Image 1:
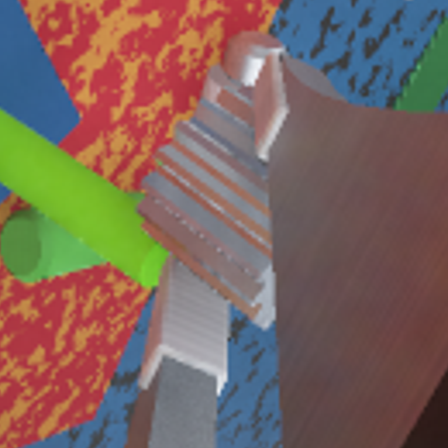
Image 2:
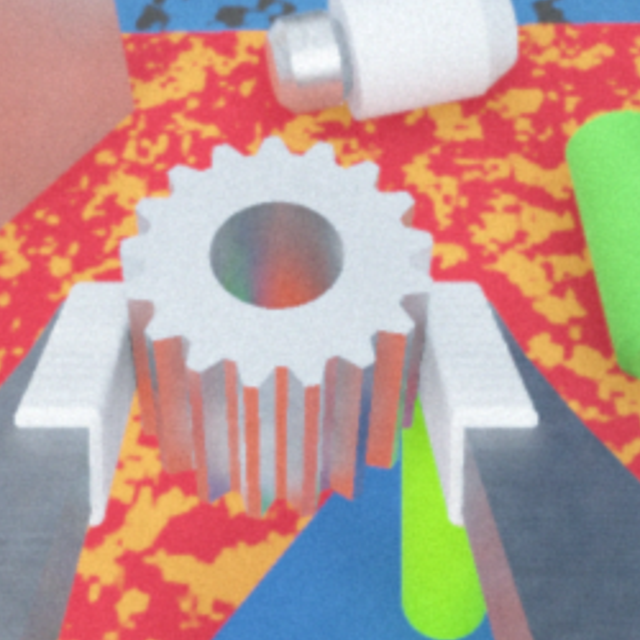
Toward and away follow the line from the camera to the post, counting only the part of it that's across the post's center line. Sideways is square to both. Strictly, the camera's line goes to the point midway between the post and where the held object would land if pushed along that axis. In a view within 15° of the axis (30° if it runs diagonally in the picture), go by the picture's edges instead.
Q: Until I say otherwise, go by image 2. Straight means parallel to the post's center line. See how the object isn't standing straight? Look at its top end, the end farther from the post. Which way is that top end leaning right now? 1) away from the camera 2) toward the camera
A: 2
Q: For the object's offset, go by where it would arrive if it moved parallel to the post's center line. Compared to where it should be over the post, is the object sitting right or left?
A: left
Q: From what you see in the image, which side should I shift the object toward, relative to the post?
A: The right
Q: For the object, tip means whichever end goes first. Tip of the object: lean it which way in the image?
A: Right
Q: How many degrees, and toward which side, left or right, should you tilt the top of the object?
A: 3.7 degrees, left
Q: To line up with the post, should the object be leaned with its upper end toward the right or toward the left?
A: Its upper end should be leaned toward the left.
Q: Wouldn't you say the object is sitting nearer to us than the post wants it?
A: Yes
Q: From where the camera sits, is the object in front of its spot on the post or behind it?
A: in front
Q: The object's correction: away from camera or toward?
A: Away from the camera.
